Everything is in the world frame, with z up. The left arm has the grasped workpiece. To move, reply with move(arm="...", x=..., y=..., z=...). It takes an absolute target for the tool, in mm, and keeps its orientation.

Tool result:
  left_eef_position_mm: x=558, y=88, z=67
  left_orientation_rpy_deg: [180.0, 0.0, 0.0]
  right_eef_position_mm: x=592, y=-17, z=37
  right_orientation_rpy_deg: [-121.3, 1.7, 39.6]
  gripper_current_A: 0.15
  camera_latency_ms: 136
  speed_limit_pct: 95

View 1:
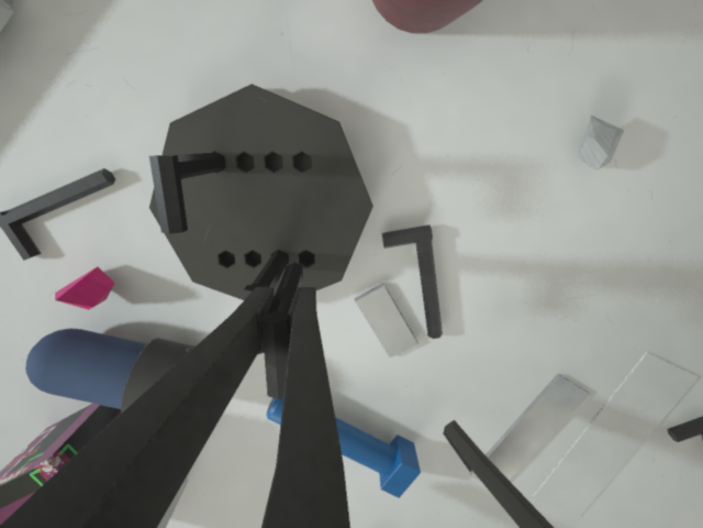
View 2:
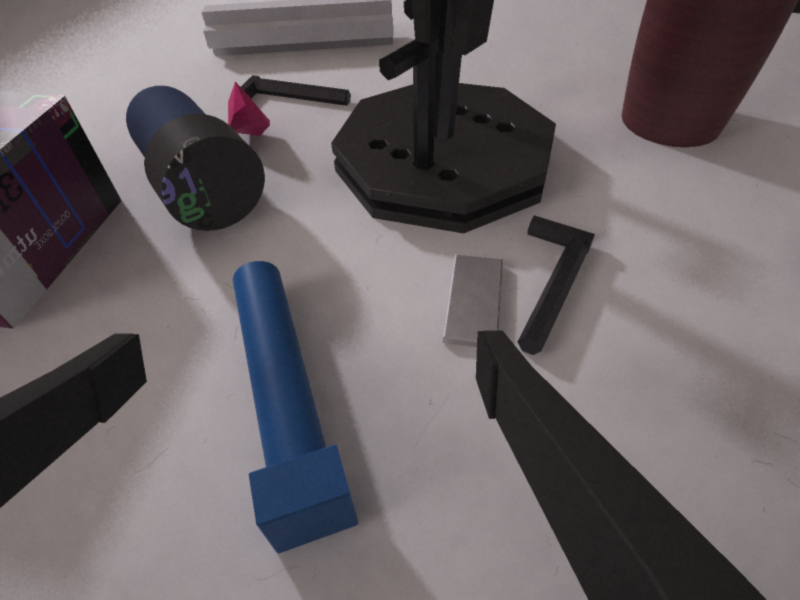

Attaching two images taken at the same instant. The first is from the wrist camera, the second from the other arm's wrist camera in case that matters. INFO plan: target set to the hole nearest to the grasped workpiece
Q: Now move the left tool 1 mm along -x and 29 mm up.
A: move(arm="left", x=557, y=88, z=96)
